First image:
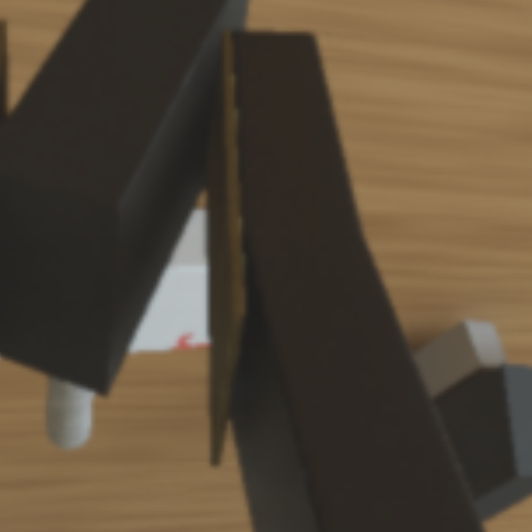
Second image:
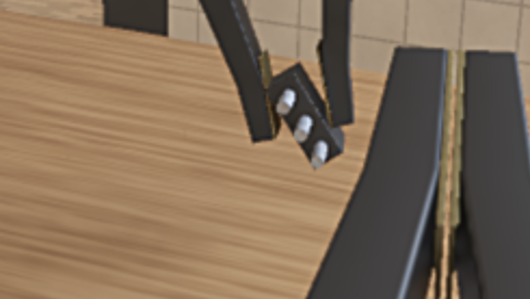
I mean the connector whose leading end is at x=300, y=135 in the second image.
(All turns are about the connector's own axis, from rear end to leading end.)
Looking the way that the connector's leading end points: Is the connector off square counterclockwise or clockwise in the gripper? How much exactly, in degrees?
Clockwise, 21°
